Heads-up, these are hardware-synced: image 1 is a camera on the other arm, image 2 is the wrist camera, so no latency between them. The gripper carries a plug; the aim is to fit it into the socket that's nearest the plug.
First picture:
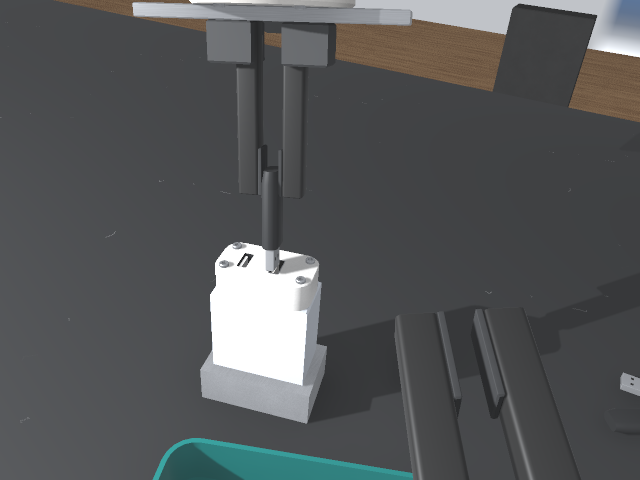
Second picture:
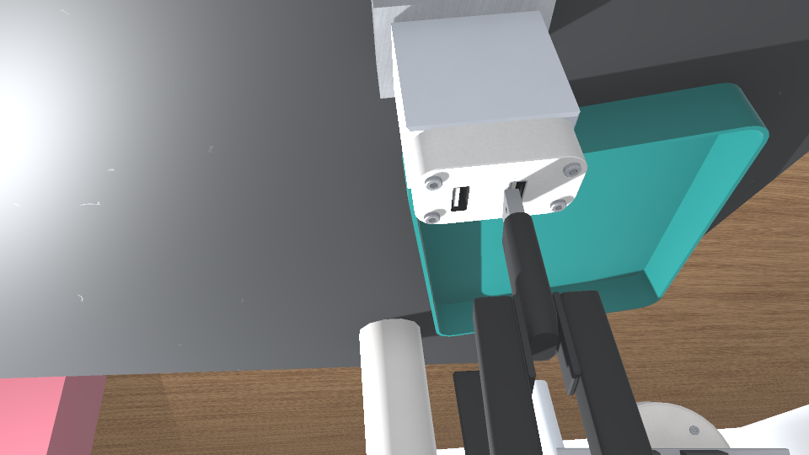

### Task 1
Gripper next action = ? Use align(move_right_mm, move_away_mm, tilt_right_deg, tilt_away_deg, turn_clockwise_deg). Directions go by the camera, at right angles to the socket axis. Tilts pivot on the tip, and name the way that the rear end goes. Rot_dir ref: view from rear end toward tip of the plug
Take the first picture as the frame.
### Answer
align(2.2, 1.9, 1, -12, 3)
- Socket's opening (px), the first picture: (276, 266)
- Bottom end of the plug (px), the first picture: (272, 266)
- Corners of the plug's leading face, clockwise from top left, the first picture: (271, 261), (279, 262), (273, 271), (265, 270)
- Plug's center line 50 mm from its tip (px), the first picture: (272, 172)
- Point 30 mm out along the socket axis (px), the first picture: (278, 217)
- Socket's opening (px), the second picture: (515, 193)
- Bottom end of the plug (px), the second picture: (510, 202)
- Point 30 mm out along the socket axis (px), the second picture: (539, 279)
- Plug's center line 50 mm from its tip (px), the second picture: (541, 341)
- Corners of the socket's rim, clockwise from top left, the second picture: (510, 182), (526, 181), (519, 204), (505, 206)
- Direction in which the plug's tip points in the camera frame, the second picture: [-0.02, -0.72, 0.69]
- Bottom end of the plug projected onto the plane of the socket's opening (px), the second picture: (509, 199)
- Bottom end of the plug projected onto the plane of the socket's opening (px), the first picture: (272, 268)
